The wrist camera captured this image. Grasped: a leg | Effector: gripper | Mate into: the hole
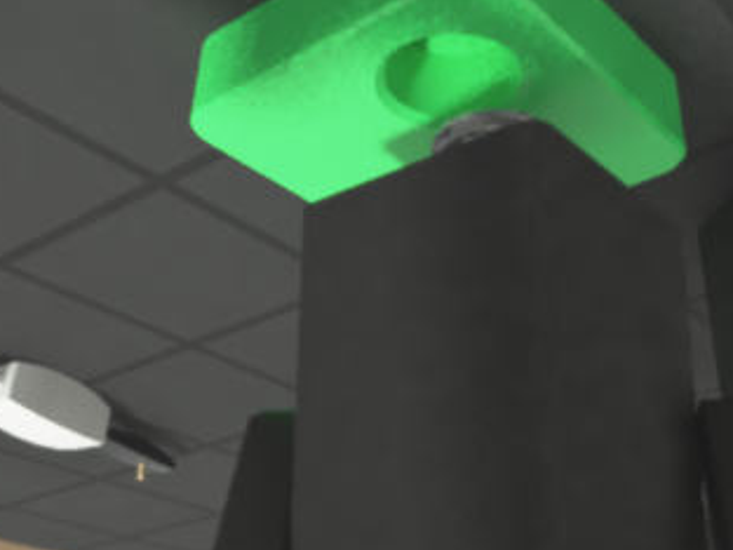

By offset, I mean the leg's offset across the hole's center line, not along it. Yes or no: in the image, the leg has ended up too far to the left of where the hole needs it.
No

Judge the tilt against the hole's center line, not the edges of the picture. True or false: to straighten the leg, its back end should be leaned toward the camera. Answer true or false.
true

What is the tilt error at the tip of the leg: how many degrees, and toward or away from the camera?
3° toward the camera

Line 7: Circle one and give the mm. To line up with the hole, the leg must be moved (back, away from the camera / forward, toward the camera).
Forward, toward the camera, 6.2 mm
